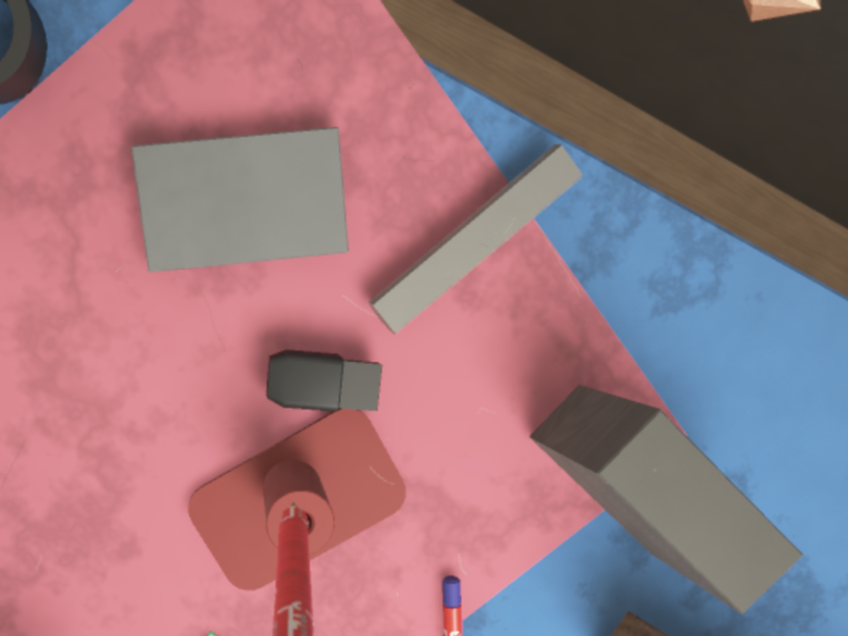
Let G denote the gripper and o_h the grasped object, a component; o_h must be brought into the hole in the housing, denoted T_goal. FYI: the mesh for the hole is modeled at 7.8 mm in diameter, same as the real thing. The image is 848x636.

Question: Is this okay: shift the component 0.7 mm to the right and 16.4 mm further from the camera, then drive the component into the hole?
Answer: No. Tilt the component's back end 3 deg to the right, pivoting on its leading end. Then make that move, and slide it straight in.

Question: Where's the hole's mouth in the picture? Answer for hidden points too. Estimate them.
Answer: (300, 523)

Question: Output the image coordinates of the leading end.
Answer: (293, 504)

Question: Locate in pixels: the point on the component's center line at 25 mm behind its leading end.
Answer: (293, 533)

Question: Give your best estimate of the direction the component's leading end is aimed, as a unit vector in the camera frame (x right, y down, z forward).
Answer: [-0.01, -0.19, 0.98]

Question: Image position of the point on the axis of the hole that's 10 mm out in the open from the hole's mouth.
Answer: (302, 533)

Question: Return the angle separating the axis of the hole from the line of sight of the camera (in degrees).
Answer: 18

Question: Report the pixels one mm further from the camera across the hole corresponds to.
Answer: 3.0

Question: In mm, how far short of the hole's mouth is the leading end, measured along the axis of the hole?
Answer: 30.9 mm

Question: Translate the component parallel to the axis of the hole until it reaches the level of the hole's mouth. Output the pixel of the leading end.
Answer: (287, 476)
